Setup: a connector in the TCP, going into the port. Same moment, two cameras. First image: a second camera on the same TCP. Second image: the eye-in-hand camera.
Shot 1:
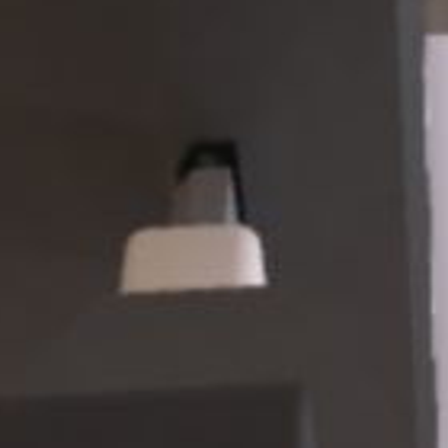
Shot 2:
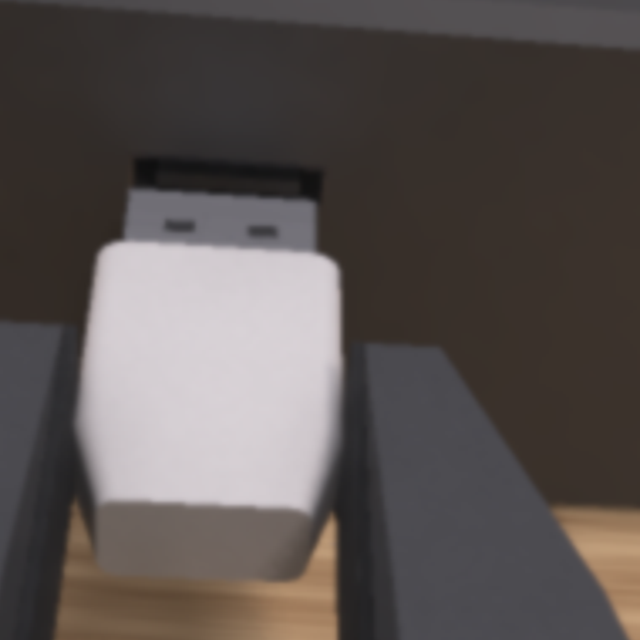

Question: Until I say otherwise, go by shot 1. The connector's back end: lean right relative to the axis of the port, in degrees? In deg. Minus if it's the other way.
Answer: 0
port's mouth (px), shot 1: (214, 217)
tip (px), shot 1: (211, 239)
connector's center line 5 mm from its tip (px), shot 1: (208, 279)
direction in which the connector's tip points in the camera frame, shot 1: [-0.03, -0.68, 0.73]
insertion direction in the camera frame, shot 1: [-0.03, -0.68, 0.73]
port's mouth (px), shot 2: (228, 190)
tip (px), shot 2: (222, 216)
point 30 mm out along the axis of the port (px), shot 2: (212, 475)
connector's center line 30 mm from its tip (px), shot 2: (204, 513)
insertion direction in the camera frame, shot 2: [-0.03, -0.68, 0.73]
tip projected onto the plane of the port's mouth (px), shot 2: (223, 190)
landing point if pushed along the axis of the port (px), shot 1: (213, 214)
